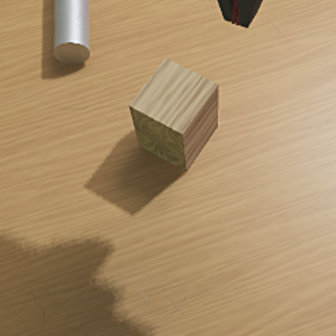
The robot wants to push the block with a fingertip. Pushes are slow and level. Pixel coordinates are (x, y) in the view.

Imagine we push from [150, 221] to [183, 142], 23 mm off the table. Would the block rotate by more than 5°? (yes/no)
yes
